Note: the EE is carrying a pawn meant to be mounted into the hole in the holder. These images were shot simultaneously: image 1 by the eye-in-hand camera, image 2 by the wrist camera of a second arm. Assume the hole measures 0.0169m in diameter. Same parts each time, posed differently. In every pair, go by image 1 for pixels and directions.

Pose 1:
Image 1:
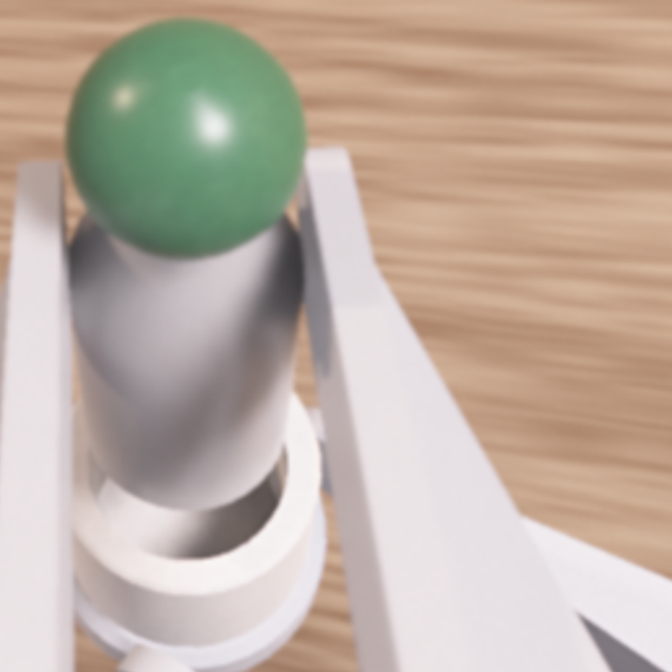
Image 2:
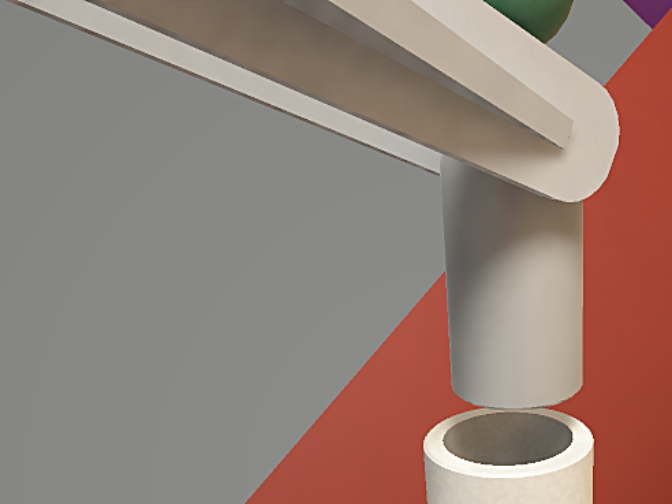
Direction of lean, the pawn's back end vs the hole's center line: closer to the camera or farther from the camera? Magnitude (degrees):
0°
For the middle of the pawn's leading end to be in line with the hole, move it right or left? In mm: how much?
0 mm
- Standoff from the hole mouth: 6 mm

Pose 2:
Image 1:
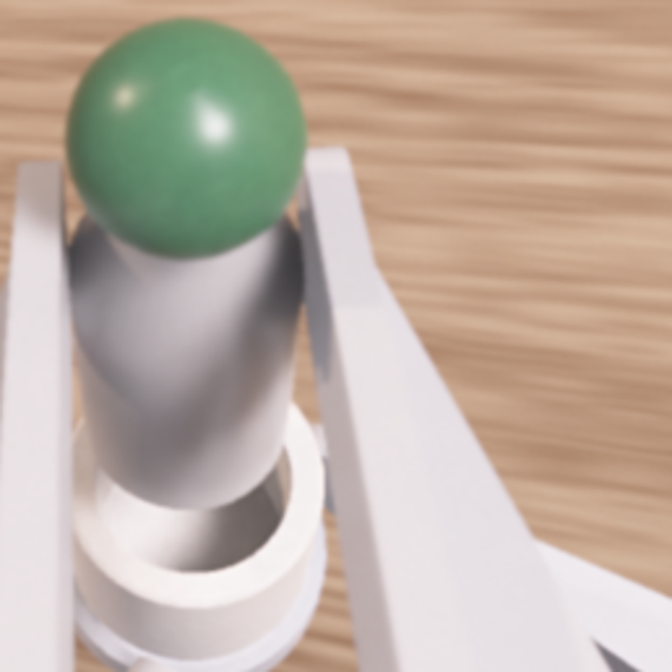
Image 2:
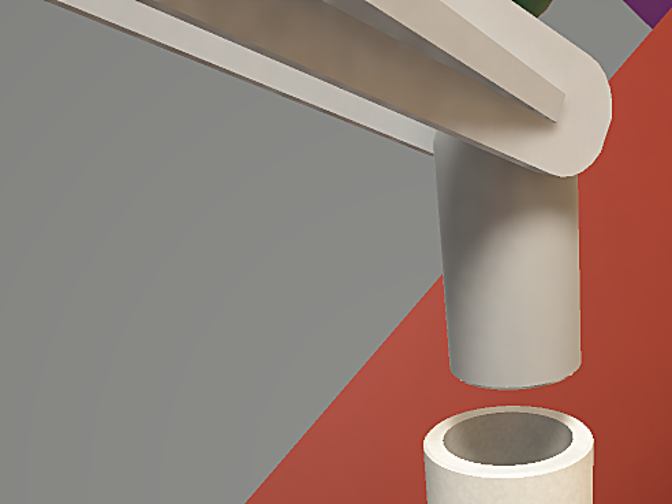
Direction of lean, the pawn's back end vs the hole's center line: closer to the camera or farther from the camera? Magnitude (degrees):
Closer, 1°
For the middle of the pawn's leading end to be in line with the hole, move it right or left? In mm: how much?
Right, 1 mm
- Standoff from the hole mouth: 9 mm

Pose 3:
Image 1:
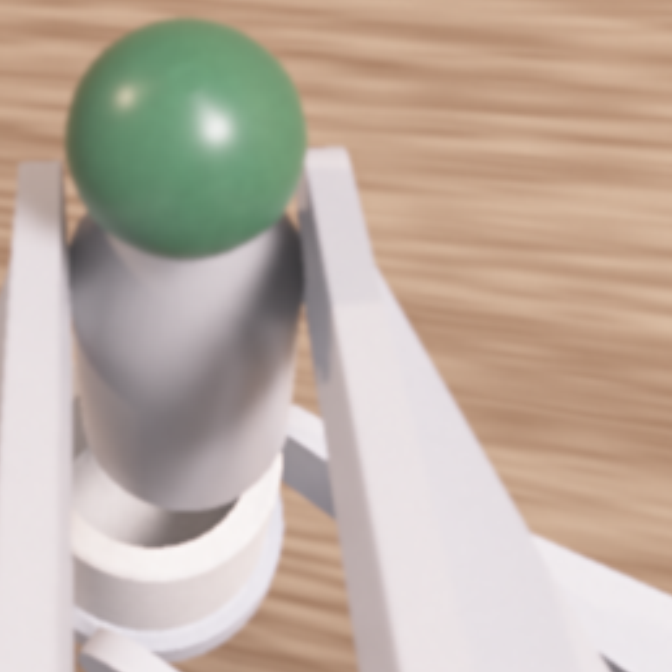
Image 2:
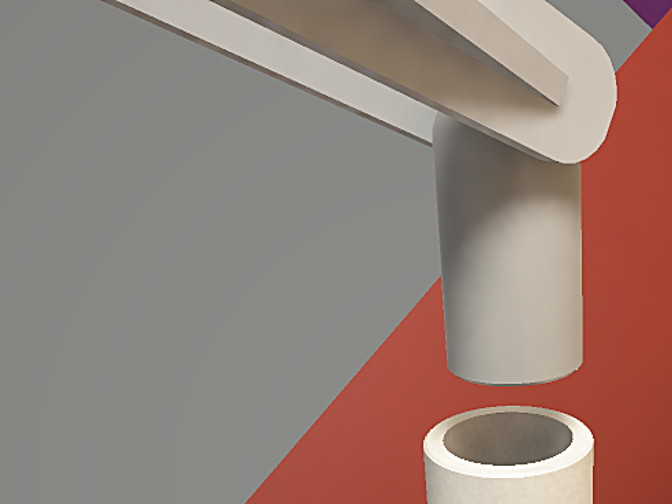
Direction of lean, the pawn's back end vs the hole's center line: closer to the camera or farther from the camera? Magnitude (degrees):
Farther, 1°
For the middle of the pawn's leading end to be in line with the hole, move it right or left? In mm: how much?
Left, 2 mm
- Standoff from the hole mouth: 11 mm

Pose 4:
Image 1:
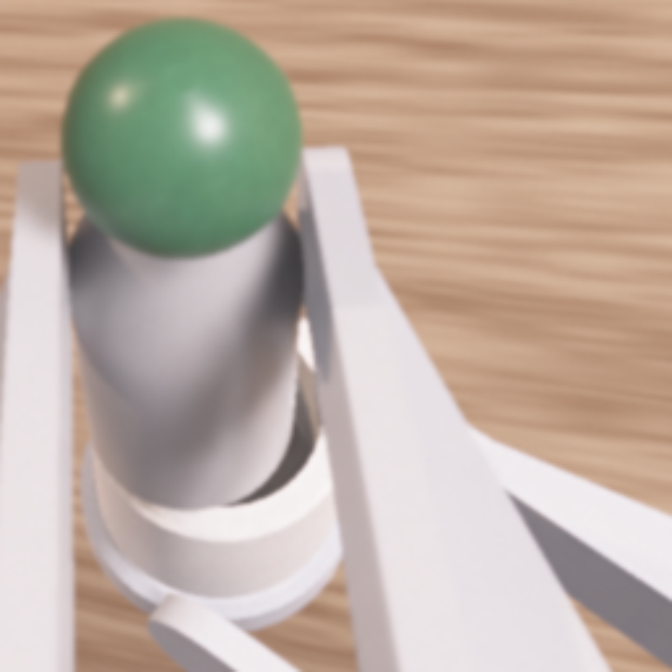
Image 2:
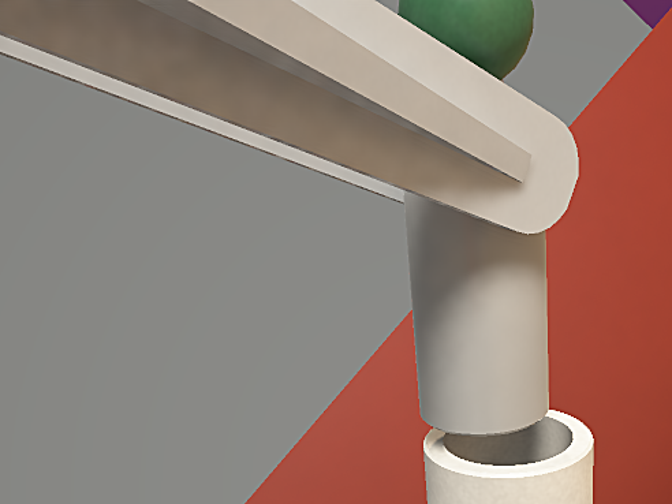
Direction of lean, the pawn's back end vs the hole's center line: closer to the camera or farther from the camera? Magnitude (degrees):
0°
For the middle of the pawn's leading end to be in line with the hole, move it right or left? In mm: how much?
Right, 3 mm
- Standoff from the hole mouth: 3 mm

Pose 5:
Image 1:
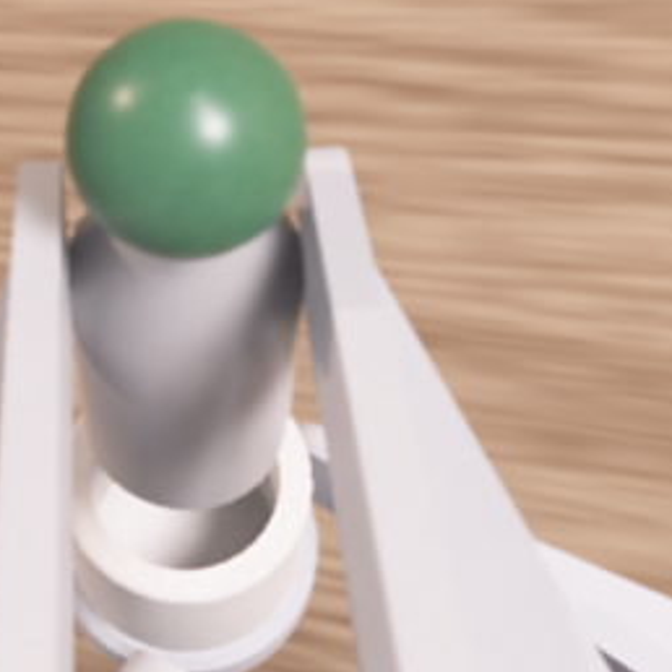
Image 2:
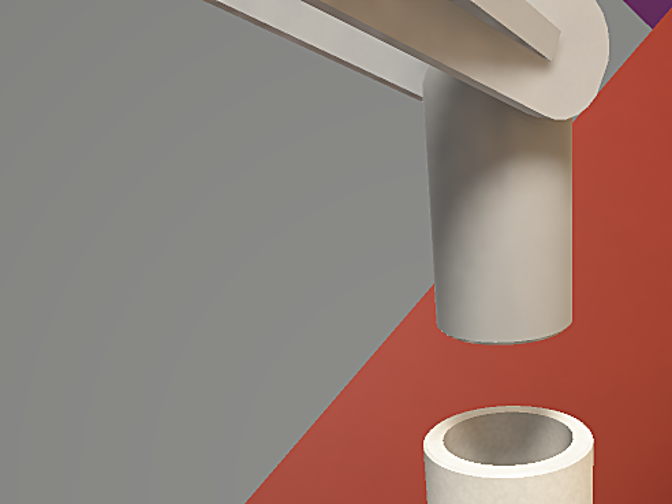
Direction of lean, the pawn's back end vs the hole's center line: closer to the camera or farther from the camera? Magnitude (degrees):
0°
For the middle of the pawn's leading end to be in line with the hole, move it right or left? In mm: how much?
0 mm
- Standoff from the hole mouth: 15 mm

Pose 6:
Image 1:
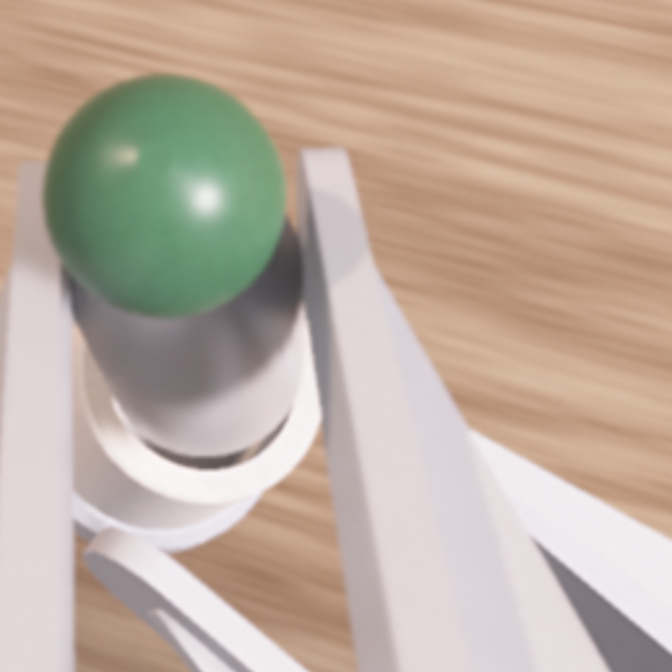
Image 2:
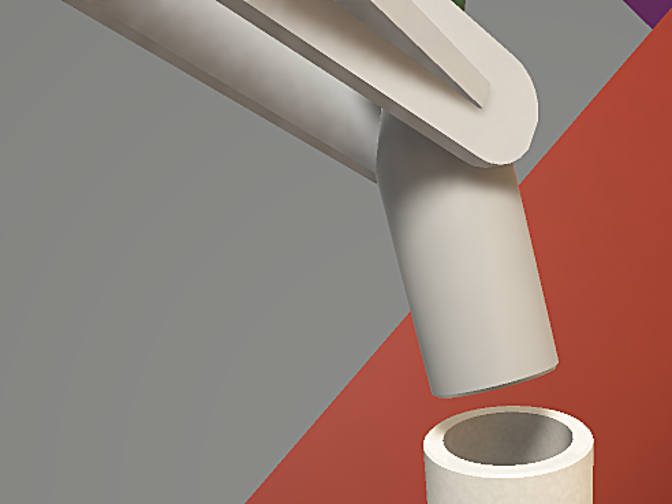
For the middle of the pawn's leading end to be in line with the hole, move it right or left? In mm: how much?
Right, 2 mm
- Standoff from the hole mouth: 7 mm
